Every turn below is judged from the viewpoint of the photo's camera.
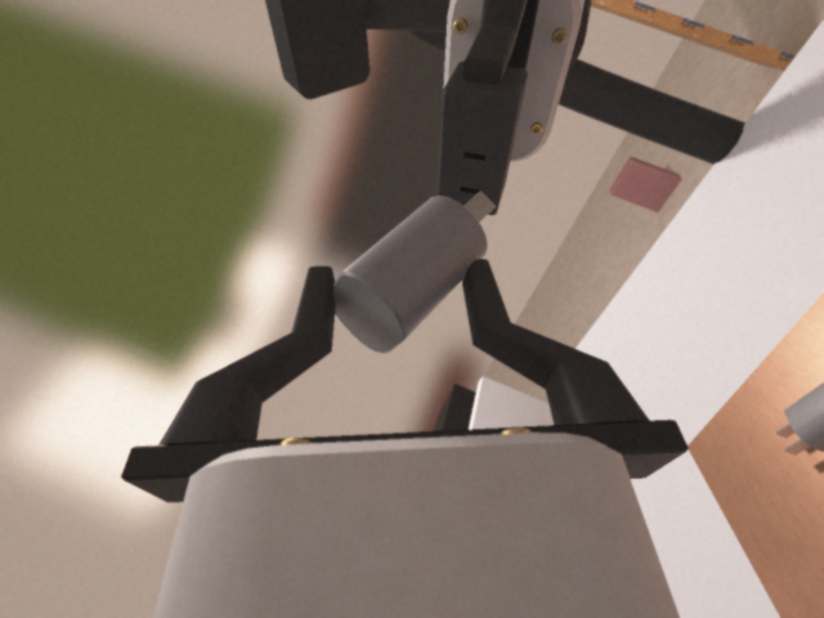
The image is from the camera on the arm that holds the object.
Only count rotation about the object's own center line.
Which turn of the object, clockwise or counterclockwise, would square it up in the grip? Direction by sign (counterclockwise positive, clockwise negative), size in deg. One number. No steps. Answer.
+26

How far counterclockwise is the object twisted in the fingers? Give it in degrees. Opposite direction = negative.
-26
